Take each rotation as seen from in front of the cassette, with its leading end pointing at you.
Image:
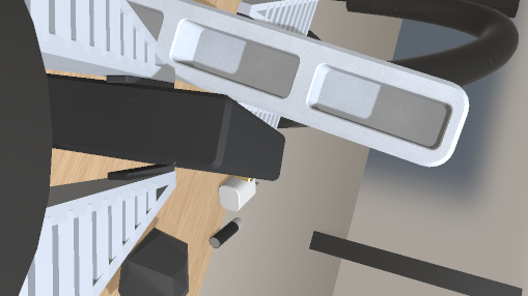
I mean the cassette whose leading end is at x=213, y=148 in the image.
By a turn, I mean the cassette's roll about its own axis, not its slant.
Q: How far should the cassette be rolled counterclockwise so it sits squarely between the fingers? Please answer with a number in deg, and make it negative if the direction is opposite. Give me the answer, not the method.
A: -7
